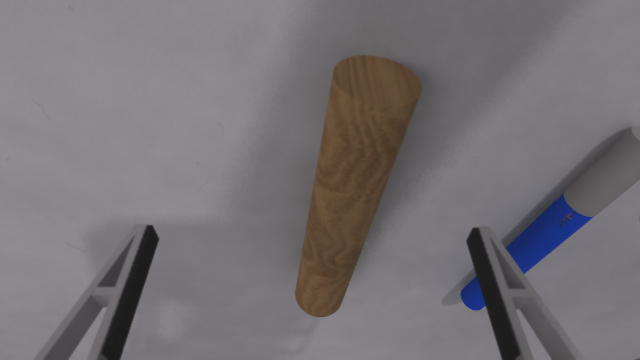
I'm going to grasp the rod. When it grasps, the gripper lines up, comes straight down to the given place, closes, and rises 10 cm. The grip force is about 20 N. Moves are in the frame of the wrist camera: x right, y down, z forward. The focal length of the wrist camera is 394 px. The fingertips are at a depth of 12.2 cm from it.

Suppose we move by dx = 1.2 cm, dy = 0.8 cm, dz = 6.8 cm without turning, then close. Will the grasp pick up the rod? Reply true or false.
true

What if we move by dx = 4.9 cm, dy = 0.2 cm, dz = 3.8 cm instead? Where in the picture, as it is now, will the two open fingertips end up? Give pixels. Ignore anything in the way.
(315, 222) and (553, 224)

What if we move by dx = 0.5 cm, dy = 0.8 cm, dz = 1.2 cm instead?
(185, 251) and (469, 253)

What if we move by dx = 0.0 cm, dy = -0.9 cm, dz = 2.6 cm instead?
(185, 198) and (442, 200)
